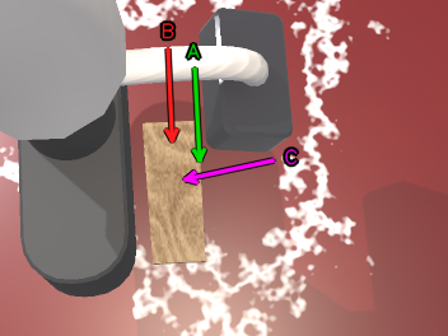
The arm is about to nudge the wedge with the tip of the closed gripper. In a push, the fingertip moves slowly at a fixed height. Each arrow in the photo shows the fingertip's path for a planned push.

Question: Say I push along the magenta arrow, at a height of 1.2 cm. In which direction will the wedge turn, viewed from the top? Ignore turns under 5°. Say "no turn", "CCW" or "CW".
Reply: no turn
